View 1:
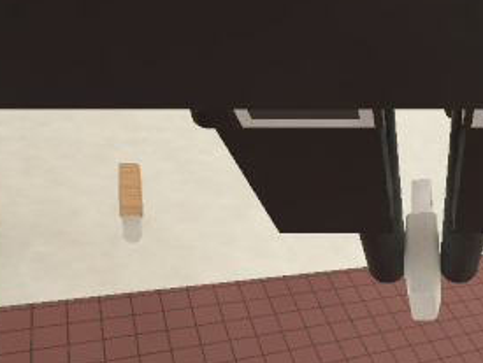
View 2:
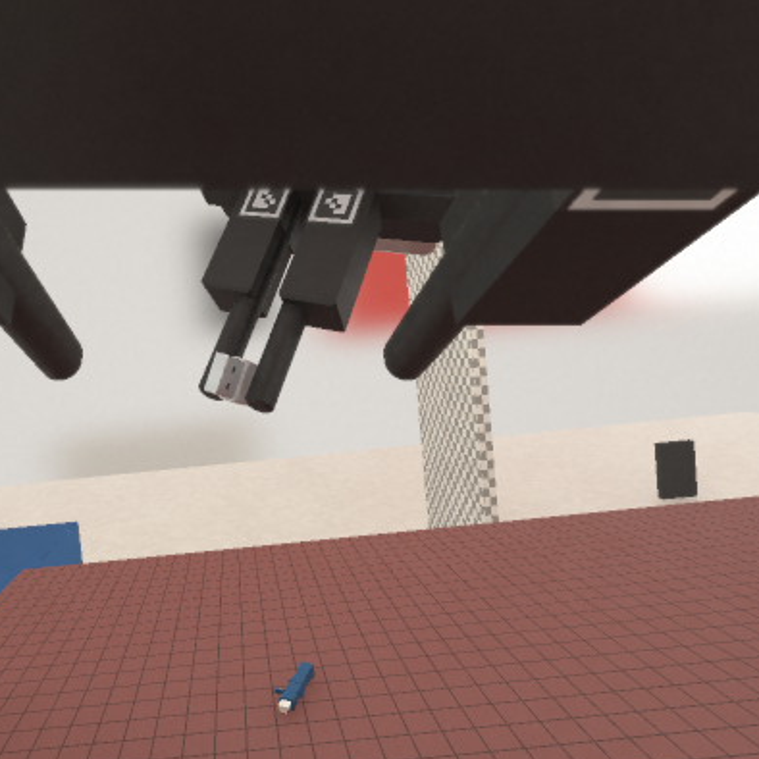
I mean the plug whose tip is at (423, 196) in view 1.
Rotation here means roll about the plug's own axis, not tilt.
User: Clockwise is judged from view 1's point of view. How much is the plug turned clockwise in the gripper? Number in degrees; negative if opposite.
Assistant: -5
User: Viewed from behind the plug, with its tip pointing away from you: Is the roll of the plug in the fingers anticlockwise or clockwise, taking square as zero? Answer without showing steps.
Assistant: Anticlockwise
